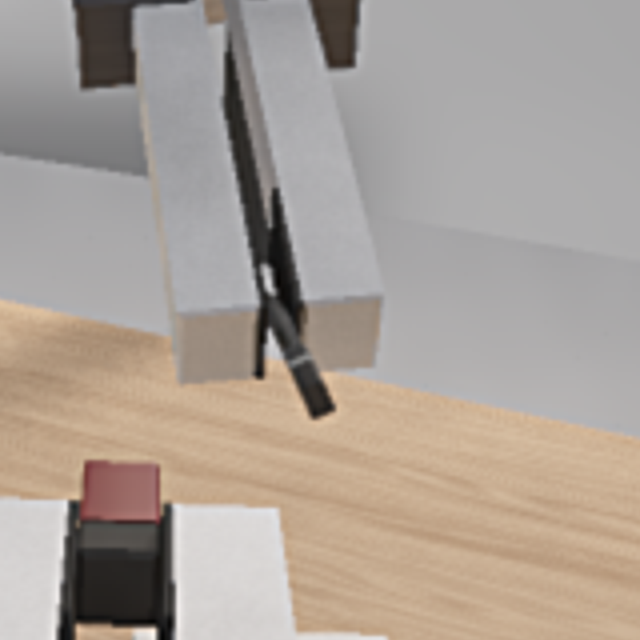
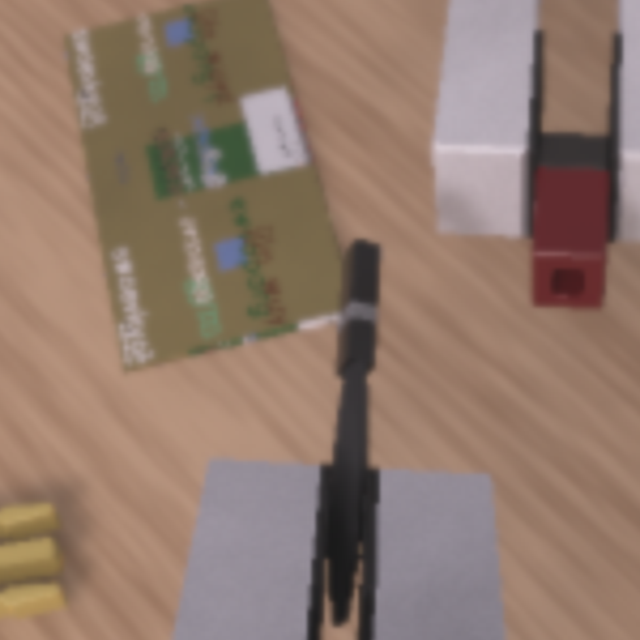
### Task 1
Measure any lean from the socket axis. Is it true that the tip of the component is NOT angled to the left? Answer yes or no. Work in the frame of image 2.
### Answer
no

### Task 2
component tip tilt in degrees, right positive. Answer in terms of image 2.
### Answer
-4

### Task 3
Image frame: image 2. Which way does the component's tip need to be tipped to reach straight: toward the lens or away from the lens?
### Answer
Away from the lens, by 7°.

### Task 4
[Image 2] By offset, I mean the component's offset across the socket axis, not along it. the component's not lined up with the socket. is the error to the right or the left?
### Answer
to the left

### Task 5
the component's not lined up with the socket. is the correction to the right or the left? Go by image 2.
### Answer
to the right

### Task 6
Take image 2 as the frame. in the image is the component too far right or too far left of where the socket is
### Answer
too far left

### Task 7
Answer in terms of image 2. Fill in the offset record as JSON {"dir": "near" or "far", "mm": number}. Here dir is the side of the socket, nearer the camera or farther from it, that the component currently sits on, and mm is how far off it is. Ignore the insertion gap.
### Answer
{"dir": "near", "mm": 10.3}

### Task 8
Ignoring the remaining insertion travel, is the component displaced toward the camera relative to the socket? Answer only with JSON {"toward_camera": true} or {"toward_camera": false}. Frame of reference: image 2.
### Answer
{"toward_camera": true}

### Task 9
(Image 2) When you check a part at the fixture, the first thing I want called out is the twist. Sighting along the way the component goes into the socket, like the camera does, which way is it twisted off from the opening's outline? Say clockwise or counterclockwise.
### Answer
clockwise

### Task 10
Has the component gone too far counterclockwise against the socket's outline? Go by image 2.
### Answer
No

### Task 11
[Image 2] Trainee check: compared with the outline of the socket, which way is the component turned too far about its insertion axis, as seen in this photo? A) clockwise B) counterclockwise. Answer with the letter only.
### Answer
A
